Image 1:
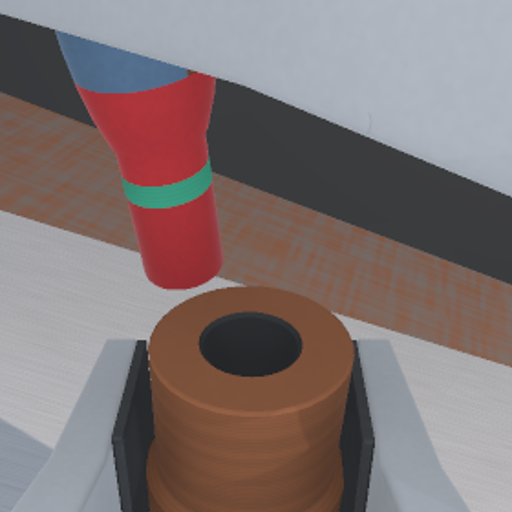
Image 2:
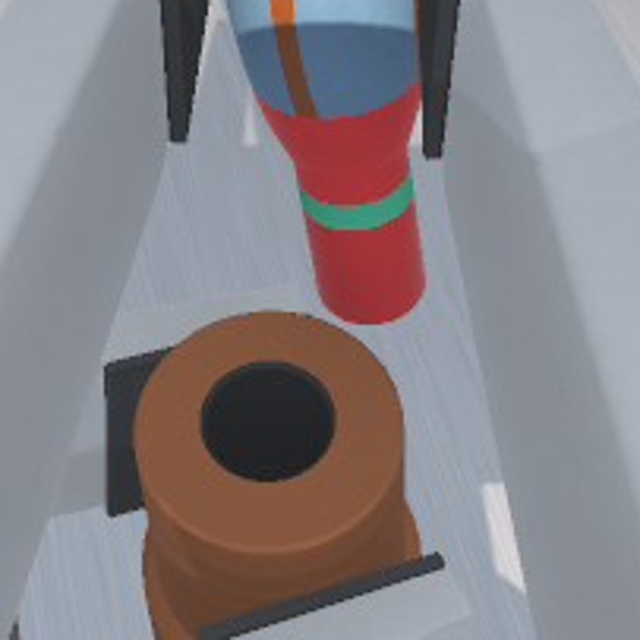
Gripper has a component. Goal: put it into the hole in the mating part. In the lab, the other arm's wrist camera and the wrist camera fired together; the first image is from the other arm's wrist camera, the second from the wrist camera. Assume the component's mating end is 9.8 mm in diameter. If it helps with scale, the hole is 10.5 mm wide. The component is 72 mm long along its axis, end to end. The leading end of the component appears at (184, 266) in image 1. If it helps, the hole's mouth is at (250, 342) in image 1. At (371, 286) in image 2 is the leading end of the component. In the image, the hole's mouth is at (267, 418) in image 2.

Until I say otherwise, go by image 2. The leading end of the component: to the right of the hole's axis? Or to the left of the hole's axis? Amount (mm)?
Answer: 9.7 mm right

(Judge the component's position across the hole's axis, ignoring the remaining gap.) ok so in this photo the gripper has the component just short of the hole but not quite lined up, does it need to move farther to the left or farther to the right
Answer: farther to the left
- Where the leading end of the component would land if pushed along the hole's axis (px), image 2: (371, 292)
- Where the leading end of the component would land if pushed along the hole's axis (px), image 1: (184, 272)
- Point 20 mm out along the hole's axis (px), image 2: (251, 254)
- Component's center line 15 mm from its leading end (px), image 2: (350, 155)
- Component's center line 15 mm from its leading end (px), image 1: (162, 151)

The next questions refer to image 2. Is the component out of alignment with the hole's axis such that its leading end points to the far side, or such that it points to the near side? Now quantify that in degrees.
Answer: 6.0° to the near side

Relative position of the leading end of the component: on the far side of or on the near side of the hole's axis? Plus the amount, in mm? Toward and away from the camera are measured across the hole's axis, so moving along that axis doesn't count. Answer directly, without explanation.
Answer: 12.6 mm to the far side

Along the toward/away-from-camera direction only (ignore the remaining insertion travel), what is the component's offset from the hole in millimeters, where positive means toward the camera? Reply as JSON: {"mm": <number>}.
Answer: {"mm": -12.6}
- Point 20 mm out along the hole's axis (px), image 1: (258, 169)
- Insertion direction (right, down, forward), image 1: [0.03, 0.70, 0.72]
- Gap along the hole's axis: 0.8 mm

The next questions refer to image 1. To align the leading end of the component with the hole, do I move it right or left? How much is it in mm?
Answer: 7.7 mm right

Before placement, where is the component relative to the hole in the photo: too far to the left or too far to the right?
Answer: It's too far to the left.

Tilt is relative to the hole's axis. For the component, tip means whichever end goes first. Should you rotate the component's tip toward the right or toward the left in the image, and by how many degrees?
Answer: Toward the left, 7.6°

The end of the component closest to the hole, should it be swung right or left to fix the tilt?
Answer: It should be swung left.
